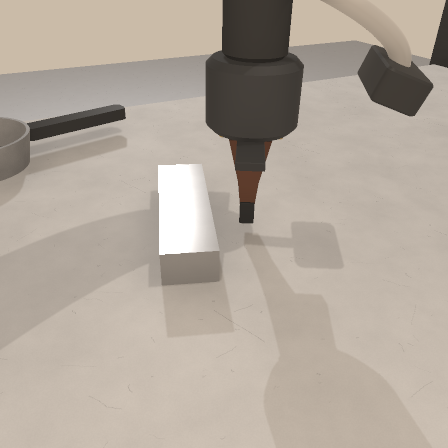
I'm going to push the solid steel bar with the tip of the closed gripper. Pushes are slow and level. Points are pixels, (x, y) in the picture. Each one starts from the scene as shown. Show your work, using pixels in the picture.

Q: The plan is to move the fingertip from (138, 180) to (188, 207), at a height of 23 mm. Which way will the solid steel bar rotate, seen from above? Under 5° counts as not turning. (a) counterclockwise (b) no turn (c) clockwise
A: Center of mass: (184, 215)
Looking along the push, its line passes 2 mm left of the center of mass.
The fingertip meets that side 51° from head-on, so it slides along it, and the force ends up left of the center of mass.
That turns it clockwise.
Answer: c

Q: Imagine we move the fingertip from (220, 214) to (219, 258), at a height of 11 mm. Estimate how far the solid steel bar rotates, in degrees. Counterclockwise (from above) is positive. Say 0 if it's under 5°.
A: Center of mass: (184, 215)
Looking along the push, its line passes 31 mm left of the center of mass.
The fingertip meets that side 82° from head-on, so it slides along it, and the force ends up near the center of mass.
Answer: 0

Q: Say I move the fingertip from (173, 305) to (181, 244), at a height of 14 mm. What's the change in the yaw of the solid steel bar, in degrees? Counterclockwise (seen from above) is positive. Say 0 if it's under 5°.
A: Center of mass: (184, 215)
The line of the push goes through the center of mass.
That leaves almost no lever to turn it.
Answer: 0
